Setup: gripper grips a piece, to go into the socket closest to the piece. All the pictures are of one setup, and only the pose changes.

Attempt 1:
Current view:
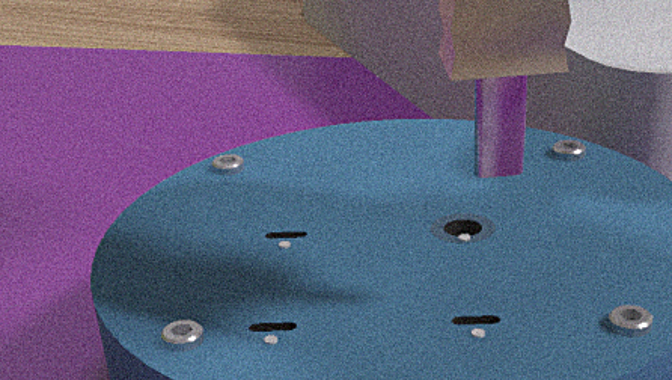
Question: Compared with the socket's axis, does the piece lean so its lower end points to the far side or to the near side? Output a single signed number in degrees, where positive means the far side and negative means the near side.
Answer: 0

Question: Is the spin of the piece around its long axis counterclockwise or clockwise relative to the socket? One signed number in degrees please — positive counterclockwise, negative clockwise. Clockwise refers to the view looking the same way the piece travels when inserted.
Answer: 5

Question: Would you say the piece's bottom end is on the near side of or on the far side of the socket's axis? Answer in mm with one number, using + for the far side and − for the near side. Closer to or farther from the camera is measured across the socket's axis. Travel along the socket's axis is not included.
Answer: 2

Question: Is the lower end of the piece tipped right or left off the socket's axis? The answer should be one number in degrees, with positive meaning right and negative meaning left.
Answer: 0

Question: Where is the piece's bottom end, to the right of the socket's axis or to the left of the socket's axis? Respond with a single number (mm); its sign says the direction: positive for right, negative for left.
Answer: 3
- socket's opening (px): [476, 320]
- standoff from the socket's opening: 24 mm

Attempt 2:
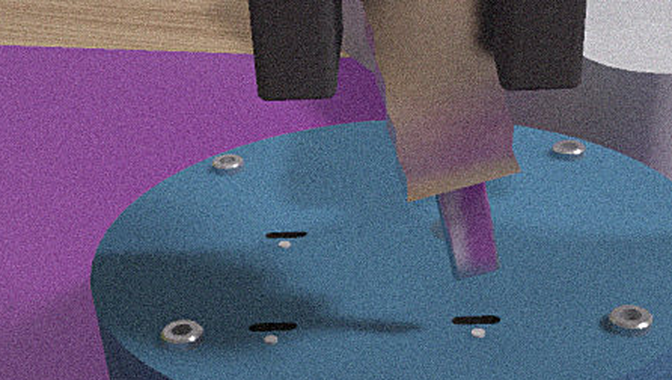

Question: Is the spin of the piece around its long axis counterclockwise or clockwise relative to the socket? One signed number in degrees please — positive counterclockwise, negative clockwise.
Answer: 7

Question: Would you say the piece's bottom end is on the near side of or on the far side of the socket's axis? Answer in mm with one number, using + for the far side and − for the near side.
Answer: -5

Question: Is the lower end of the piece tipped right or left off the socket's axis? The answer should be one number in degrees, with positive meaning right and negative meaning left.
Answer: 11
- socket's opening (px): [476, 320]
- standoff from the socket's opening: 11 mm

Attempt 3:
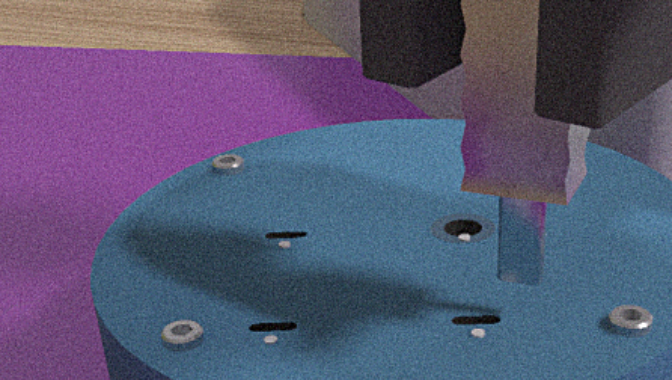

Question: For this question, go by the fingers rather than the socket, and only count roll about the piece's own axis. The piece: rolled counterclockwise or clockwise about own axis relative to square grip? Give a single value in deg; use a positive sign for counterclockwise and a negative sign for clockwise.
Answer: 15

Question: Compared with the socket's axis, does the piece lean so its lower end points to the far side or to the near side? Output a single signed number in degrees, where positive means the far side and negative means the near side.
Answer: 0

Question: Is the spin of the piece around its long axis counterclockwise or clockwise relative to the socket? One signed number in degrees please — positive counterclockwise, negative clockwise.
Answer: -23

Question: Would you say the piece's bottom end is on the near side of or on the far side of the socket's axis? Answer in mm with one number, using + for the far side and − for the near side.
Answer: 2

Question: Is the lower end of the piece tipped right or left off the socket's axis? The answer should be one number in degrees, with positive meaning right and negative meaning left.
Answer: 0

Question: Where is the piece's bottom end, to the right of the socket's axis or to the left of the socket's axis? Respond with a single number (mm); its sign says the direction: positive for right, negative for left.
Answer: 6
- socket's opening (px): [476, 320]
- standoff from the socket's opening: 6 mm

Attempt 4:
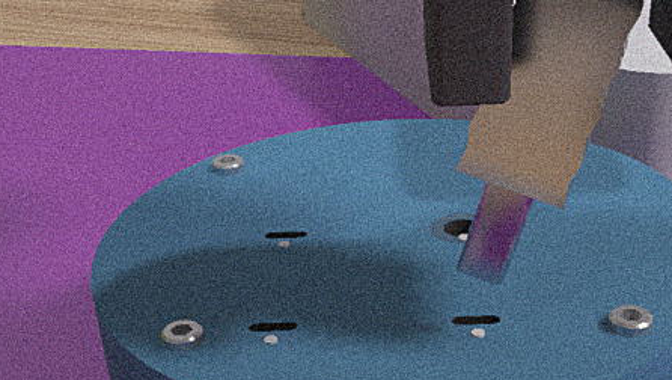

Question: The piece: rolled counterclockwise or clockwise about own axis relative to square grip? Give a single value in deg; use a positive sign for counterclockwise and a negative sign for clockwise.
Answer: -16

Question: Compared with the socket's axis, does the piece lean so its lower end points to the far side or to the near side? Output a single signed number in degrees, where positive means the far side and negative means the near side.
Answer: -2

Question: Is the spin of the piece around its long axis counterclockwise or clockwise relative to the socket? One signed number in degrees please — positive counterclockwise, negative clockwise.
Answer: -16

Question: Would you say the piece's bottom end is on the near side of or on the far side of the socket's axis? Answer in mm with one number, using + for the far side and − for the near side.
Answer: -4

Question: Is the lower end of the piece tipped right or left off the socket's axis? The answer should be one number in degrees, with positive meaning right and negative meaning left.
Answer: -17

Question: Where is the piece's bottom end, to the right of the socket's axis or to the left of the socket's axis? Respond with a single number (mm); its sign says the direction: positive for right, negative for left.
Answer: 0
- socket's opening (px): [476, 320]
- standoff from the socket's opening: 10 mm

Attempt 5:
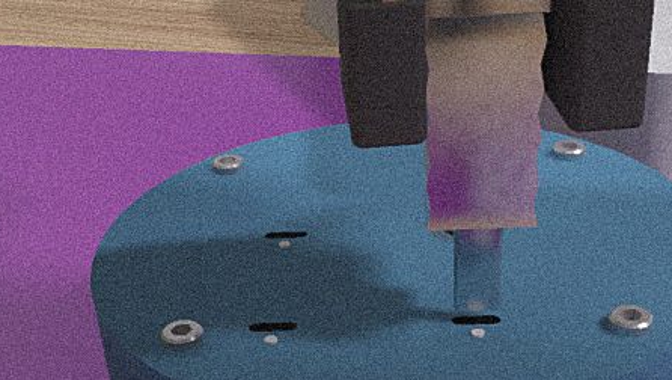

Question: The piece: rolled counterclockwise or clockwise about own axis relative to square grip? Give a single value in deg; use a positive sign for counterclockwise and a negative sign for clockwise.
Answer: -5

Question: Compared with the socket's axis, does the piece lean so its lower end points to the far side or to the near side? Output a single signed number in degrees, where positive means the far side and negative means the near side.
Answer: 0

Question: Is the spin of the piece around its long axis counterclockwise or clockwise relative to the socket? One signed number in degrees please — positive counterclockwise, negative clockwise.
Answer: 0

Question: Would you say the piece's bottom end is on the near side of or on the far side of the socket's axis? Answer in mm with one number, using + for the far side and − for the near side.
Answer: 0

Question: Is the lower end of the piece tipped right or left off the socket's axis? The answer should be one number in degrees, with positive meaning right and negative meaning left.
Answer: 0

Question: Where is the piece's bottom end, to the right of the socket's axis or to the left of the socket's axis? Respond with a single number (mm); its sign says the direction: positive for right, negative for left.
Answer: 0
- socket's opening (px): [476, 320]
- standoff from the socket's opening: 2 mm

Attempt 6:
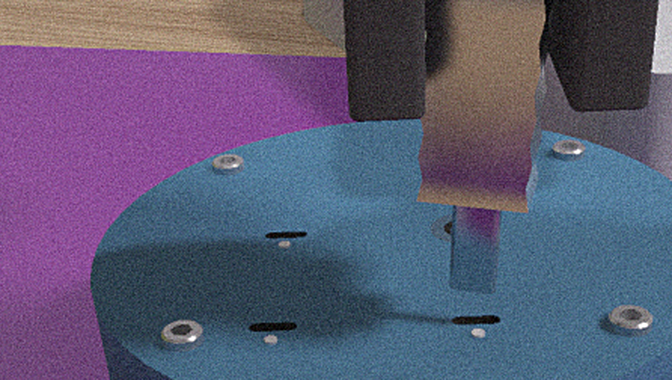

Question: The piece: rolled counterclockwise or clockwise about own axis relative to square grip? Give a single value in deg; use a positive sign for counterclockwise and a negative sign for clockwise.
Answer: -14

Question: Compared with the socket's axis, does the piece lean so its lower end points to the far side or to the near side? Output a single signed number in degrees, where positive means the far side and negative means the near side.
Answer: 0

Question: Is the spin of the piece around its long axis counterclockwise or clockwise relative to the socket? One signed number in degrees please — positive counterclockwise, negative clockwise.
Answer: -14

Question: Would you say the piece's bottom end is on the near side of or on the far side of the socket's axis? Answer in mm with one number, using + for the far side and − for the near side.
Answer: -1

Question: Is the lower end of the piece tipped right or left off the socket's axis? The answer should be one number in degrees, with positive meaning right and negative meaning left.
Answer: -2

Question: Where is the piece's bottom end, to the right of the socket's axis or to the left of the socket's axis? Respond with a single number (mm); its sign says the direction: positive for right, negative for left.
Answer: -1
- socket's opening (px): [476, 320]
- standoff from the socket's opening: 6 mm

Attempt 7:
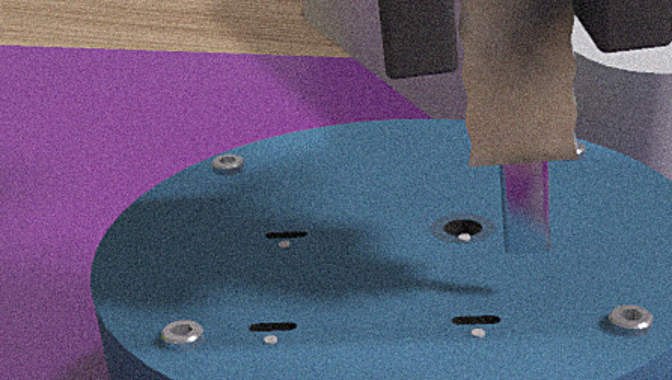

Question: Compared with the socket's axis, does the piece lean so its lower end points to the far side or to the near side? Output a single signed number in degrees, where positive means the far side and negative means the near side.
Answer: -4

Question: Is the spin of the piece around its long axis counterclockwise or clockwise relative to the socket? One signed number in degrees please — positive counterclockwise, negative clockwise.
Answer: -6

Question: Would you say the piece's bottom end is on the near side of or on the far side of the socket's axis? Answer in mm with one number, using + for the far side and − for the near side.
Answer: 7

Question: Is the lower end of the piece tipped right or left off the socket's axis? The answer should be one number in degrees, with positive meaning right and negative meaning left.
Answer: 5

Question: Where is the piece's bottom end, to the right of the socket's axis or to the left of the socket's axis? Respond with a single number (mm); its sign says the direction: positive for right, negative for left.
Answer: 8
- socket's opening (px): [476, 320]
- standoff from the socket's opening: 8 mm
